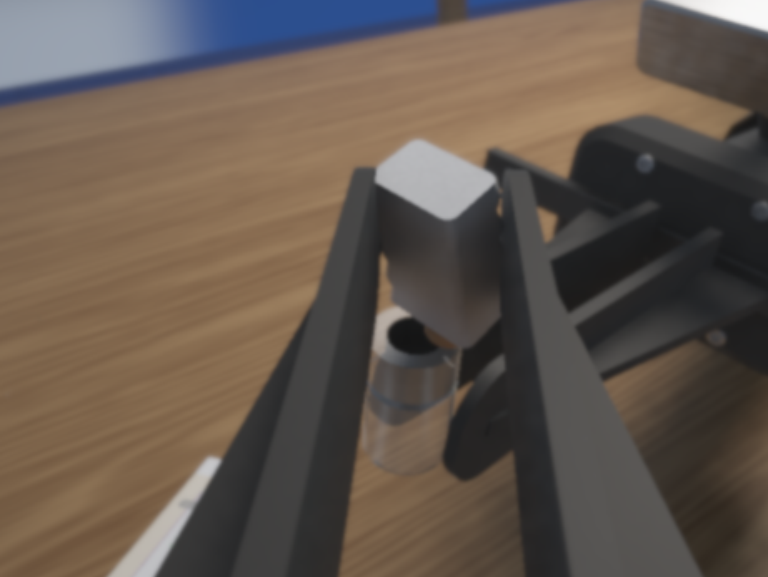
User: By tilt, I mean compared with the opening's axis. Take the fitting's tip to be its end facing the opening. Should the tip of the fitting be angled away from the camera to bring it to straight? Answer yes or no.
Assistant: no

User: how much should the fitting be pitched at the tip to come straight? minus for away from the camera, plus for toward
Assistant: +12°

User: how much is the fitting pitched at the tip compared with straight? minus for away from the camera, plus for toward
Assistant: -12°

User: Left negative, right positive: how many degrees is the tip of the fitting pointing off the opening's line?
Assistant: 9°

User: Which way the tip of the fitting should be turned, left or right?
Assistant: It should be turned to the left.

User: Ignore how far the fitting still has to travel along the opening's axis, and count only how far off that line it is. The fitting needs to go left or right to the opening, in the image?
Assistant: Left

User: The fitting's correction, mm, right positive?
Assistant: -6 mm
